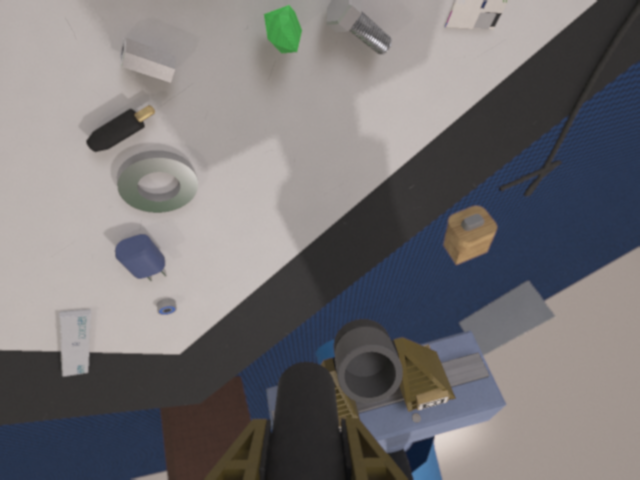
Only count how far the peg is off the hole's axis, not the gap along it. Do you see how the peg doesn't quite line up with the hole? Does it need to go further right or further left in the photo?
It needs to go further right.

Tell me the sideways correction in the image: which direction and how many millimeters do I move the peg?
Right, 22.9 mm

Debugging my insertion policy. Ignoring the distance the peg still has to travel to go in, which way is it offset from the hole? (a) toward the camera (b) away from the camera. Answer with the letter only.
a

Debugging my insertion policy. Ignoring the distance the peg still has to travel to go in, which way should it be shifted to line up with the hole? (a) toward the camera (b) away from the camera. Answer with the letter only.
b

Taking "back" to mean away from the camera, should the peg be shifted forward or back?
back
